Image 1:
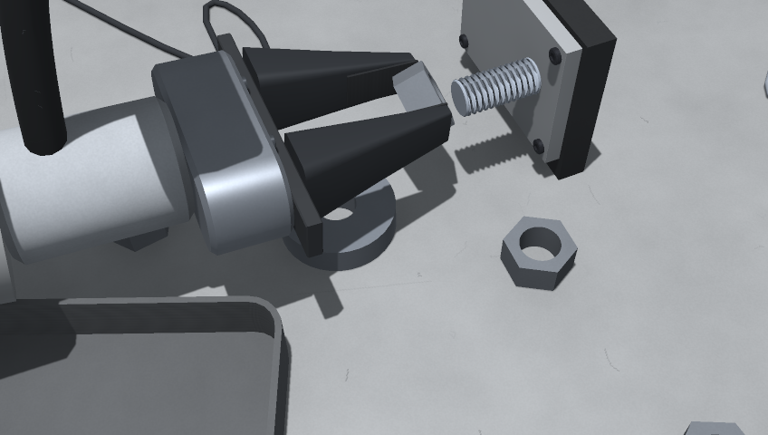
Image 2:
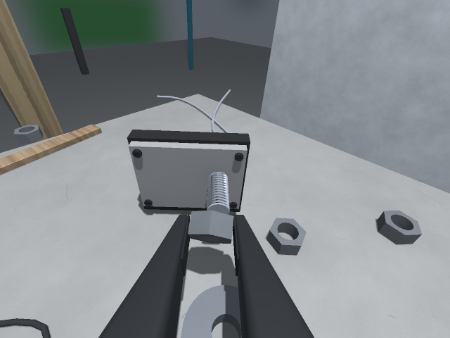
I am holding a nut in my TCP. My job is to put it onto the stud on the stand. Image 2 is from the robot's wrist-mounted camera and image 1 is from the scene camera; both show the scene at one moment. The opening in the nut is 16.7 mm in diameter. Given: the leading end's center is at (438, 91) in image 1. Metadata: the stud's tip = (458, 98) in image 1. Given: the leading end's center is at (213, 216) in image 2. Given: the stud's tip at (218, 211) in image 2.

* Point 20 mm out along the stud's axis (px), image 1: (413, 113)
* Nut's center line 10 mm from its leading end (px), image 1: (416, 104)
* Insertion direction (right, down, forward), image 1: [0.92, -0.32, 0.22]
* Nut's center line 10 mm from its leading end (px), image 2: (210, 233)
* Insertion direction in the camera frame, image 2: [0.00, -0.61, 0.79]
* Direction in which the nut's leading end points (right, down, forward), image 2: [0.12, -0.88, 0.46]
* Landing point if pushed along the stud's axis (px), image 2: (213, 207)
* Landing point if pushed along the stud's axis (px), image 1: (455, 86)
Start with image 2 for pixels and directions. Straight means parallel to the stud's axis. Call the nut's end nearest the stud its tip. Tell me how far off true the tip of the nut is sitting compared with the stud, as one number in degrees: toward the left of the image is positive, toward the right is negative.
-6°
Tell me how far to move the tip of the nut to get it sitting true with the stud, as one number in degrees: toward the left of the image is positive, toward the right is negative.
6°
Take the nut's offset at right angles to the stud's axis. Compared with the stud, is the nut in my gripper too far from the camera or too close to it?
It's too close to the camera.
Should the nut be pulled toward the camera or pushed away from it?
pushed
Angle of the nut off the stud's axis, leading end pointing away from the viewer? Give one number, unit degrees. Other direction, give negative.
-25
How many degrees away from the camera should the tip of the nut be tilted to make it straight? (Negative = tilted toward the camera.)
25°
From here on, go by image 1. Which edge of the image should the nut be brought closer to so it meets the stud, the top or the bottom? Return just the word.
bottom
